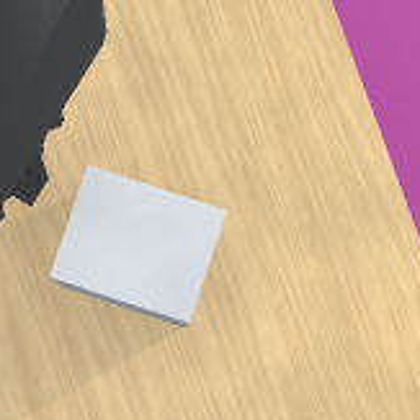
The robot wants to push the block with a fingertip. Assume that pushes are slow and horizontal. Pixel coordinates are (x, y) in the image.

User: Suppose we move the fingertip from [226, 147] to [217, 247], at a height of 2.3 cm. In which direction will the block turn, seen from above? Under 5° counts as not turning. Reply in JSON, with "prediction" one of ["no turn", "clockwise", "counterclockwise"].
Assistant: {"prediction": "clockwise"}
